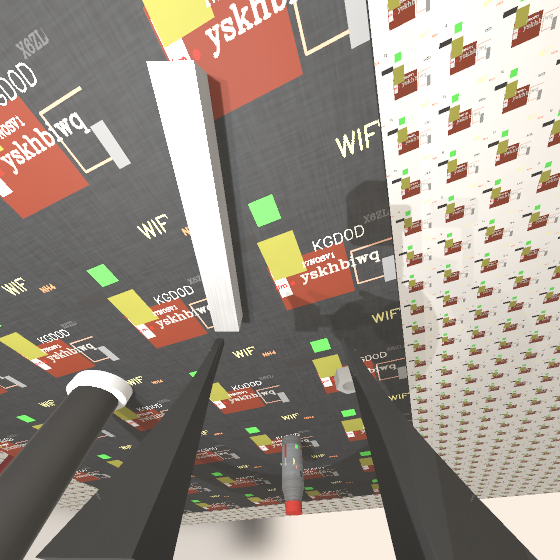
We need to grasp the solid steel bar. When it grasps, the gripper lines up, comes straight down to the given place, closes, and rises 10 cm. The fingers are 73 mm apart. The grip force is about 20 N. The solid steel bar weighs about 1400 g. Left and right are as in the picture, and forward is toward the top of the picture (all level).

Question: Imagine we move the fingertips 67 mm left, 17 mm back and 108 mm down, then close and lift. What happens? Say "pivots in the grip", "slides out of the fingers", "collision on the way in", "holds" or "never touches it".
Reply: pivots in the grip

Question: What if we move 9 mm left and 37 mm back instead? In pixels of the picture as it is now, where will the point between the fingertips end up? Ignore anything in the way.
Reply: (270, 376)

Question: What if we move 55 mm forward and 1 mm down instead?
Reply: (283, 261)

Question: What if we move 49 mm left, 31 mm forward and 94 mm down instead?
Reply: (228, 237)

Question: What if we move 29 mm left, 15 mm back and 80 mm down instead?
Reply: (252, 287)

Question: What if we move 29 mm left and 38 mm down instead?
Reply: (244, 301)

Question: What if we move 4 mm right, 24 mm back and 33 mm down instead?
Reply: (287, 329)

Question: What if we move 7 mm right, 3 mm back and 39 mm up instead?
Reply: (297, 409)

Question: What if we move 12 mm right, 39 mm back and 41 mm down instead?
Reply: (295, 335)
